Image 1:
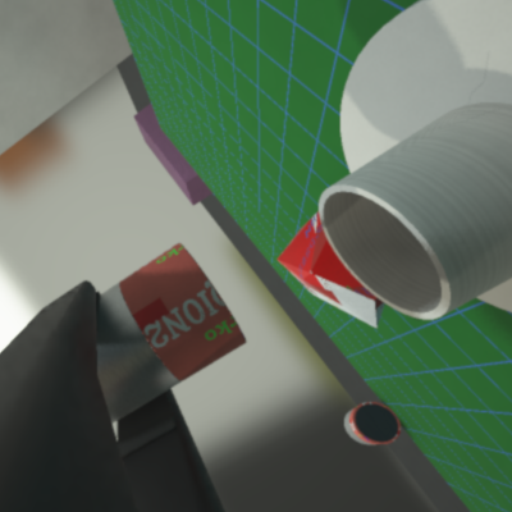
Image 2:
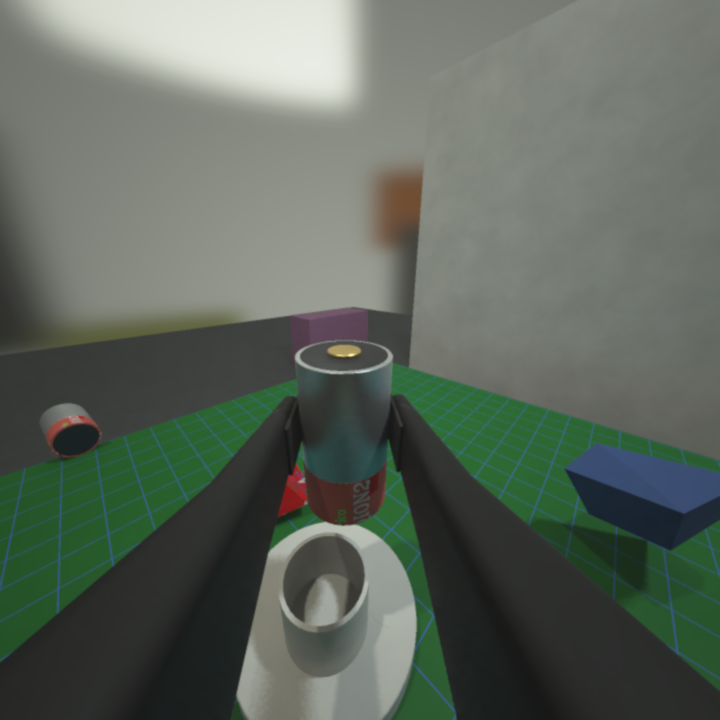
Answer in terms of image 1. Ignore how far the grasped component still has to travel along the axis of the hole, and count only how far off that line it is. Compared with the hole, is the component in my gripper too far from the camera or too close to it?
It's too far from the camera.

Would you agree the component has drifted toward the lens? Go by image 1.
No

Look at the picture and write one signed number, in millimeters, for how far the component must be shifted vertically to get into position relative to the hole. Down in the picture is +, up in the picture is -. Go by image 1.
+12.9 mm

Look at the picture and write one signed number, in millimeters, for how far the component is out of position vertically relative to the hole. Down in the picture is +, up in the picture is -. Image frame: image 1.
-12.9 mm
